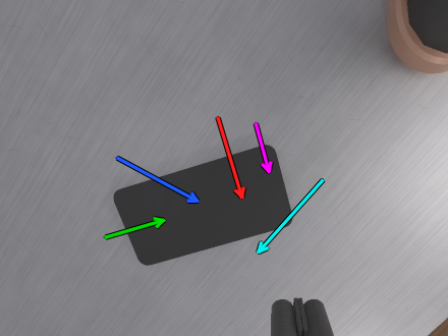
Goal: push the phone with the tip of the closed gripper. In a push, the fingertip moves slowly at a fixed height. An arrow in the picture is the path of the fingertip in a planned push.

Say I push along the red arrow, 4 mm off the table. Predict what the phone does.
It slides, and turns clockwise by about 25° (seen from above).
